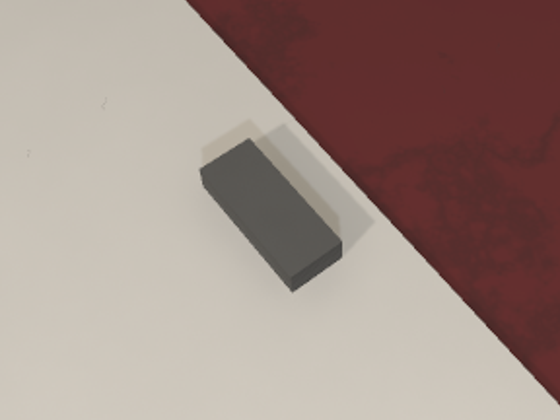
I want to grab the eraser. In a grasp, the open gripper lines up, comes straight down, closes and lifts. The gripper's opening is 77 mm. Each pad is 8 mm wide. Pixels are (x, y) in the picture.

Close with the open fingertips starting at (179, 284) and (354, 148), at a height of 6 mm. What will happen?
It's held firmly, and lifts cleanly.
